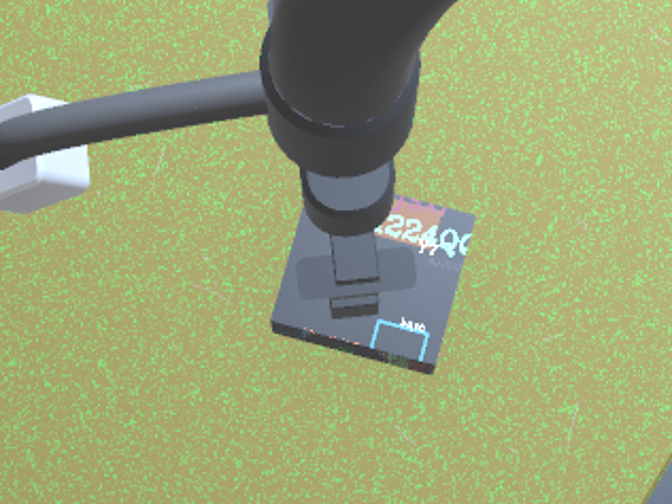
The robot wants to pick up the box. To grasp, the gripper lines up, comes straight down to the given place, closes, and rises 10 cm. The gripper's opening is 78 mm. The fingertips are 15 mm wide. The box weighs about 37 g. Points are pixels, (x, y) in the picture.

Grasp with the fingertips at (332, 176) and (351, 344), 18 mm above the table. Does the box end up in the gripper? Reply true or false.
false
